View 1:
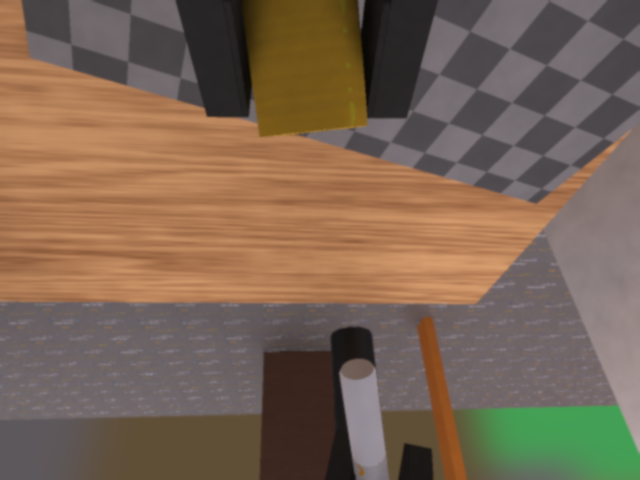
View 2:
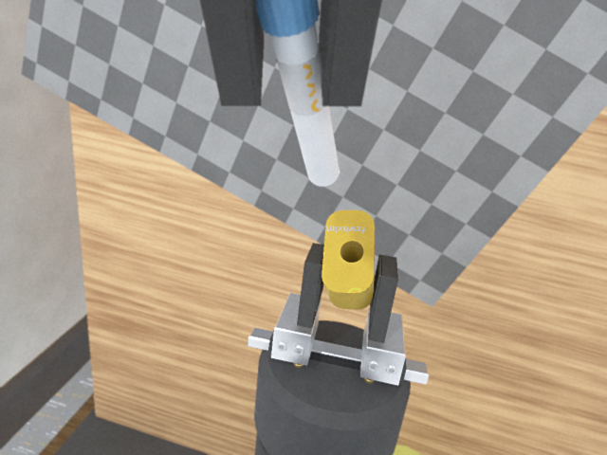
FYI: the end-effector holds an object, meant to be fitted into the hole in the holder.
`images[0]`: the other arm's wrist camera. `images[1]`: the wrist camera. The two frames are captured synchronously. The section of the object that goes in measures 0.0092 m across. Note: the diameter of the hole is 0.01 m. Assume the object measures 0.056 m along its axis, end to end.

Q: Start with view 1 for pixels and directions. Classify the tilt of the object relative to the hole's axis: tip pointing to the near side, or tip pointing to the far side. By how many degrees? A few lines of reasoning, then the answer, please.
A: Tip at [357, 368]
30 mm back along its center line: [369, 458]
If it were straight, that would be at [366, 467]
The difference has a component of 8.2 px to the far side
At about 2.8 px/mm, that's 8.2 / 2.8 = 2.9 mm
Its tail end leans asin(2.9 / 30) = 6° that way, so its tip points to the near side
Final answer: 6° to the near side

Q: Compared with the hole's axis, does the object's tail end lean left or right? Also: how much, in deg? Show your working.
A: Tip at [357, 368]
30 mm back along its center line: [369, 458]
If it were straight, that would be at [366, 467]
The difference has a component of 4.0 px right
At about 3.67 px/mm, that's 4.0 / 3.67 = 1.1 mm
Its tail end leans asin(1.1 / 30) = 2° that way, so its tip points left
Final answer: 2° right
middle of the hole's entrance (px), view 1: [311, 131]
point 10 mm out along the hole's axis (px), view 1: [316, 177]
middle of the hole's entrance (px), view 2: [351, 251]
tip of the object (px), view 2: [324, 175]
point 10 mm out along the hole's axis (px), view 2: [350, 242]
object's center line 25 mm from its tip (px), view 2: [310, 110]
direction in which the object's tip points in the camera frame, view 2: [0.18, 0.51, 0.84]
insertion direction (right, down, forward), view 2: [0.16, 0.43, 0.89]
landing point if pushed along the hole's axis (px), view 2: [340, 250]
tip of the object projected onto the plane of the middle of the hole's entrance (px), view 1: [334, 129]
